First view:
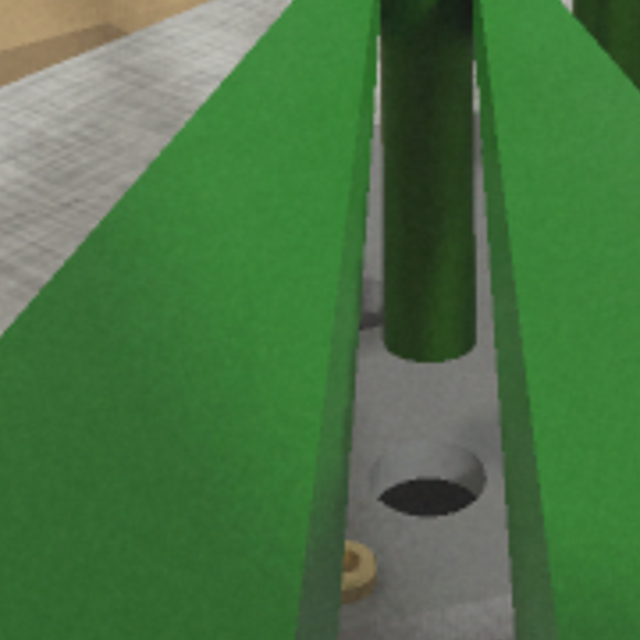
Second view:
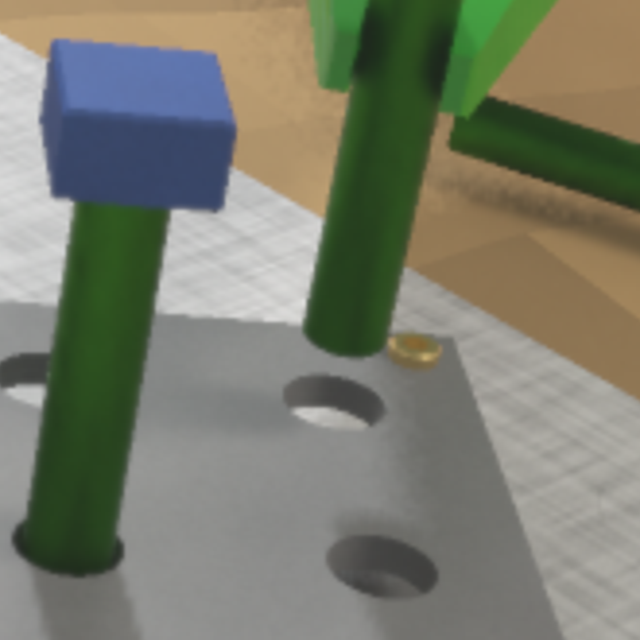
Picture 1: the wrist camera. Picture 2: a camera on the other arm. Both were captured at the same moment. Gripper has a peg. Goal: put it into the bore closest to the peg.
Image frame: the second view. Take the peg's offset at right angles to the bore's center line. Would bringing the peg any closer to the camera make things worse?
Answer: Yes

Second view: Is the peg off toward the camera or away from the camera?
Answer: toward the camera

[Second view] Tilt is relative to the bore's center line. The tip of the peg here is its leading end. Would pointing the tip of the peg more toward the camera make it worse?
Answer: No

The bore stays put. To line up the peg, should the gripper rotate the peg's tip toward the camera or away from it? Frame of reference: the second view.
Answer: Rotate the tip 6.2° toward the camera.

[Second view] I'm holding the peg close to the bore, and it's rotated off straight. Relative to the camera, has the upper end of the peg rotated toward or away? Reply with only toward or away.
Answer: toward
